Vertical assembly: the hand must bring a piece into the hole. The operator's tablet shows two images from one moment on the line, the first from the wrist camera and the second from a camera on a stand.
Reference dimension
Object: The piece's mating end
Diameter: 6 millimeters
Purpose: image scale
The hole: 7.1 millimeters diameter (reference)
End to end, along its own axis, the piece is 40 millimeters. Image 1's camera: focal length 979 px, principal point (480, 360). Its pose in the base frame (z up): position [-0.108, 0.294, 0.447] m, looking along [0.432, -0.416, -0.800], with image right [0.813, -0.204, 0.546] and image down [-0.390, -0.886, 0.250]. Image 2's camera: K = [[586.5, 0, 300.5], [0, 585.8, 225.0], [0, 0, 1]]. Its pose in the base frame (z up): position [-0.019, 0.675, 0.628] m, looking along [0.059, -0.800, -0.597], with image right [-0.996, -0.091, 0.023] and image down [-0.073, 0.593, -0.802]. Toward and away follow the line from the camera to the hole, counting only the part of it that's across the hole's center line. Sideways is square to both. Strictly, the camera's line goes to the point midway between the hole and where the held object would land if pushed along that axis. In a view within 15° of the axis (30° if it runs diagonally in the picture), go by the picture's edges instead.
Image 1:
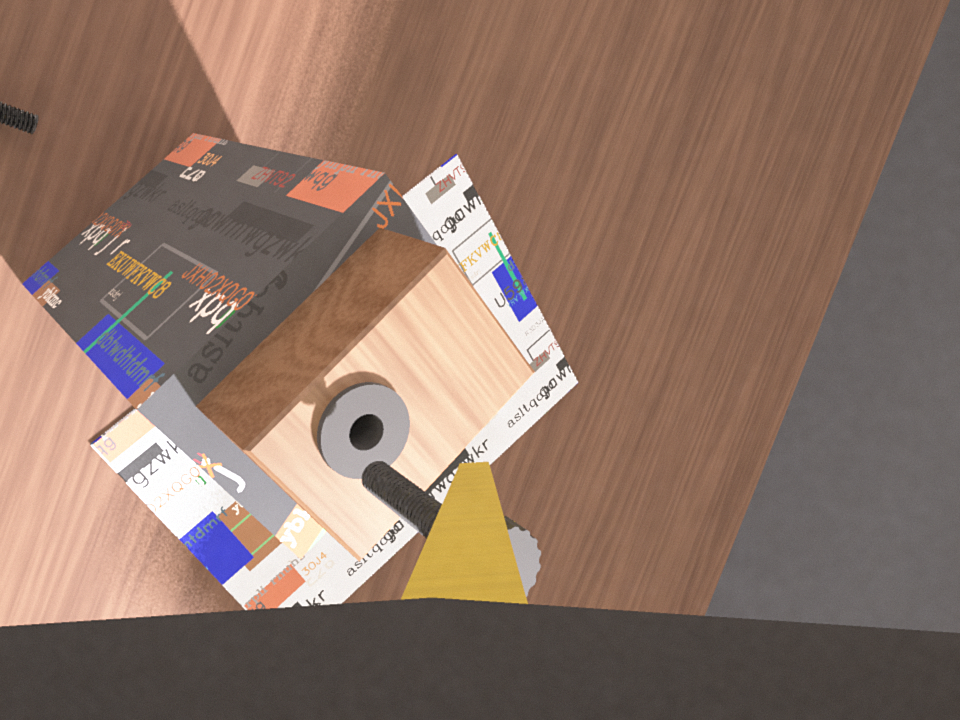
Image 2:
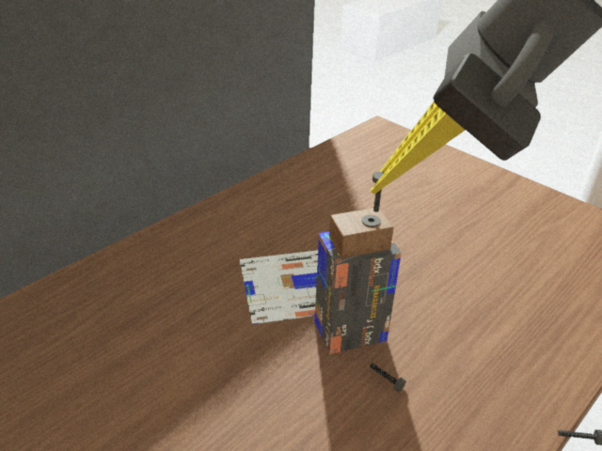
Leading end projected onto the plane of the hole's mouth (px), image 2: (375, 217)
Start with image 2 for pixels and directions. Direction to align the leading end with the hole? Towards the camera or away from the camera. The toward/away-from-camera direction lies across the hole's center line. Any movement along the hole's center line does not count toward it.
Towards
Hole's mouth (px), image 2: (371, 220)
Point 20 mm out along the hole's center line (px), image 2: (373, 203)
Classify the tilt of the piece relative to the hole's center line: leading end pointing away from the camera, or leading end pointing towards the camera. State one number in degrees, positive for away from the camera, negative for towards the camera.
-1
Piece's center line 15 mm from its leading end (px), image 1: (417, 507)
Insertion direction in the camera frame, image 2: [-0.02, 0.80, 0.60]
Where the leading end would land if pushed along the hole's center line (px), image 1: (354, 459)
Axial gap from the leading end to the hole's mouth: 8.5 mm
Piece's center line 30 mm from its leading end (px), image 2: (379, 184)
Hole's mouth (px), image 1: (366, 432)
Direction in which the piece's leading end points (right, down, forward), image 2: [-0.03, 0.81, 0.59]
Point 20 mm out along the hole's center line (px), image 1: (420, 469)
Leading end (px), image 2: (376, 210)
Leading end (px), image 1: (375, 475)
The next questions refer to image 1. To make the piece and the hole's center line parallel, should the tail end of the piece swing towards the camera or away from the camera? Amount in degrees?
Towards, 1°
